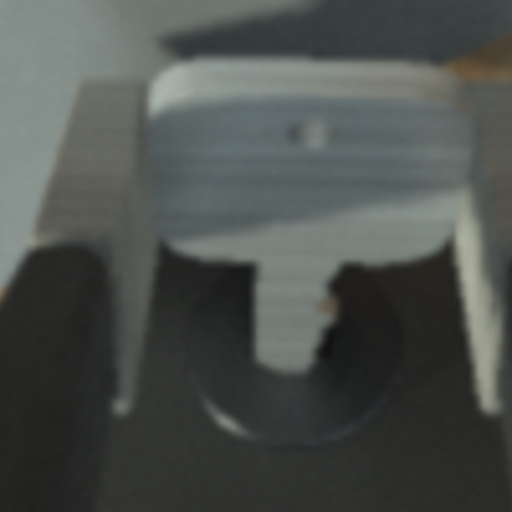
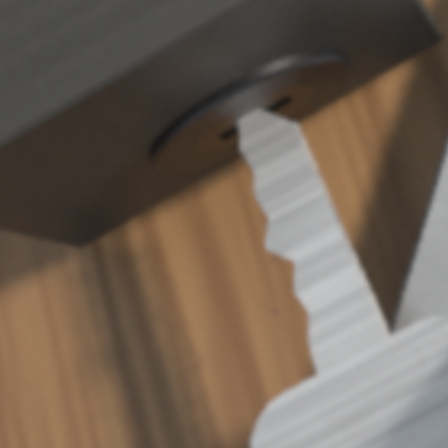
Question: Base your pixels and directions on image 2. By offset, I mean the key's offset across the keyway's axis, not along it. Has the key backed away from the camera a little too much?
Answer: No
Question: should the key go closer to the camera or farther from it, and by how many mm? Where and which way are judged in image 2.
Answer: farther from the camera, 2 mm
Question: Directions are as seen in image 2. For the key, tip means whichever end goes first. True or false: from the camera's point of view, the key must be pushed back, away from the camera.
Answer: True
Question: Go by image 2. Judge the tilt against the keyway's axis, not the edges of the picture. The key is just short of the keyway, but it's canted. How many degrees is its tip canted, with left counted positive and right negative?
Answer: -2°
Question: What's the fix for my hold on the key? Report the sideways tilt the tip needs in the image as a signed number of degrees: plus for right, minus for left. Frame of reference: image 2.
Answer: -2°
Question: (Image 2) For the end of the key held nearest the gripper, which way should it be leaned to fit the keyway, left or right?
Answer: right
